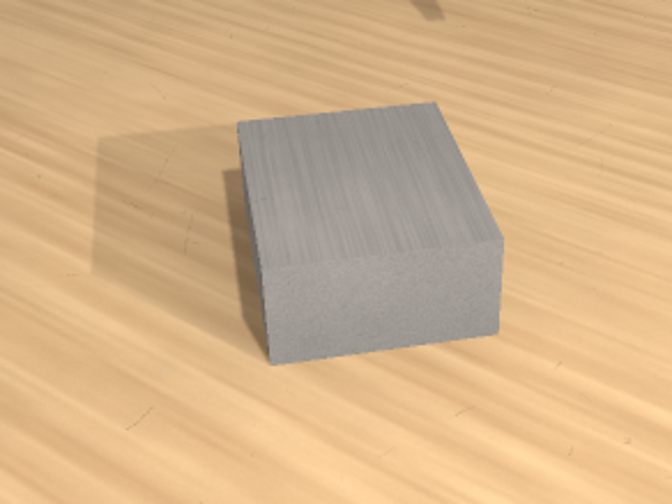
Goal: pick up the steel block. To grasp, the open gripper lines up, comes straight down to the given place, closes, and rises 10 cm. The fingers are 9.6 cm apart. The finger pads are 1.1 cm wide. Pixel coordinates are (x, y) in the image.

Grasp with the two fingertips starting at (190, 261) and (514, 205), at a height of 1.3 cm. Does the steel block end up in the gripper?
Yes.
